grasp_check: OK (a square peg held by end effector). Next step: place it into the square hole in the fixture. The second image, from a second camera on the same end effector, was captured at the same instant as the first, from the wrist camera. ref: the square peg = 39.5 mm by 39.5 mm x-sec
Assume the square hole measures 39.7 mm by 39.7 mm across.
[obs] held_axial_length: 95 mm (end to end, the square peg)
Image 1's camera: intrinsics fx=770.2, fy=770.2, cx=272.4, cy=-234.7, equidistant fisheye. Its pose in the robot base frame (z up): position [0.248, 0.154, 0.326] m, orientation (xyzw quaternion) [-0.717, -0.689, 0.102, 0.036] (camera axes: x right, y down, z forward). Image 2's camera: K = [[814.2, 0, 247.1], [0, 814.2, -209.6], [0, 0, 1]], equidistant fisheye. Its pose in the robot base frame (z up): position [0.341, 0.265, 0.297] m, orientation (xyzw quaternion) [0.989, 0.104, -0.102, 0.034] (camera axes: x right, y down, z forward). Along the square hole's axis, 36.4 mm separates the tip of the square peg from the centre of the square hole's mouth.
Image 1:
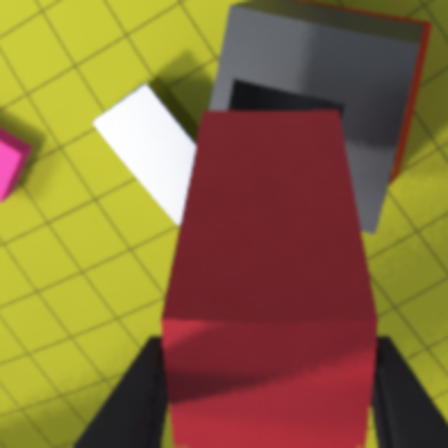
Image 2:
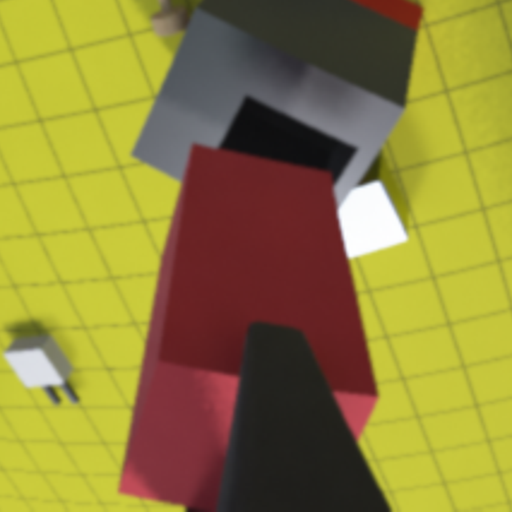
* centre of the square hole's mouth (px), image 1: [277, 144]
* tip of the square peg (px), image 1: [270, 168]
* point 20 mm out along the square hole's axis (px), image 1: [263, 159]
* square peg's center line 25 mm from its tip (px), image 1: [270, 211]
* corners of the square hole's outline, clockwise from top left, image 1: [233, 78], [345, 103], [321, 207], [213, 180]
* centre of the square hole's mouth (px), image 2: [277, 164]
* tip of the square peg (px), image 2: [244, 216]
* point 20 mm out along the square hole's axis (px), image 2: [262, 200]
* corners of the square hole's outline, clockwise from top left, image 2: [245, 93], [359, 148], [307, 228], [201, 177]
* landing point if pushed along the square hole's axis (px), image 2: [274, 148]
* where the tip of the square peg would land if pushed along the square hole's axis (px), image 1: [294, 138]
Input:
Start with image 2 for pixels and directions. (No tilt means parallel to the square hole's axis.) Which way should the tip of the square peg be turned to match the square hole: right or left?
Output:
Right
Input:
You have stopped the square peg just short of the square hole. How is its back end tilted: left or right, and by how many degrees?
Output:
Right, 11.2°
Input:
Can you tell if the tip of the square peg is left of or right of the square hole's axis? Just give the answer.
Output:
left
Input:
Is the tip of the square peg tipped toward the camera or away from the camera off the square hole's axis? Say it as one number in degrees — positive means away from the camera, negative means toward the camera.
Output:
14.1
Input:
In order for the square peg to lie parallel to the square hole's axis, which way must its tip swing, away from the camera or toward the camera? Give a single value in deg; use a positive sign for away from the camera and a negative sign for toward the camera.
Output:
-14.1
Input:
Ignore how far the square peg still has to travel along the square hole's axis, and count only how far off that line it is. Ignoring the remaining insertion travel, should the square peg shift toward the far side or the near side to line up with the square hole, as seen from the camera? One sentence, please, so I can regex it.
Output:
It should shift toward the far side.
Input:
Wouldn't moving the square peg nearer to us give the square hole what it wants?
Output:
No
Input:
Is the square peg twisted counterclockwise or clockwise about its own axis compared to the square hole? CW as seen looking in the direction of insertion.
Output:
counterclockwise
